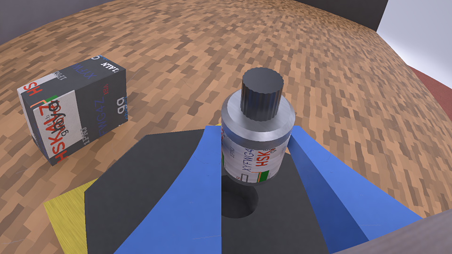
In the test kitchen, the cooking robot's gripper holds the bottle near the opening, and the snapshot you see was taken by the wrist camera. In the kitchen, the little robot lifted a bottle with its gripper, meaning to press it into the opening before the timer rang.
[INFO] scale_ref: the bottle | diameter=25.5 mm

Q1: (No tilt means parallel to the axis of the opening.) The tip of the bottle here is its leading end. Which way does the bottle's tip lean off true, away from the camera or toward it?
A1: Away
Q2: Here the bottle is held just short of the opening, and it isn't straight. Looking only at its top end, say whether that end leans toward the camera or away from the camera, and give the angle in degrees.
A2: Toward the camera, 13.8°
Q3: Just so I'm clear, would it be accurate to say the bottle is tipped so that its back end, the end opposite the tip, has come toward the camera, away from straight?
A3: Yes
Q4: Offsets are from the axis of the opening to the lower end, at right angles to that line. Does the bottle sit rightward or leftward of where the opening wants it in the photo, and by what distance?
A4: Rightward, 2.8 mm
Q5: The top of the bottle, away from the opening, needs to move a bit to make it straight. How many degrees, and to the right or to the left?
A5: 5.9° to the right
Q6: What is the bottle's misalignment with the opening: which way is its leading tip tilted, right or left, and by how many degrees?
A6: Right, 5.9 degrees
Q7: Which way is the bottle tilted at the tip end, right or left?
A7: Right
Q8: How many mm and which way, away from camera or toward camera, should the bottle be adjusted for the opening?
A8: 1.3 mm toward the camera.
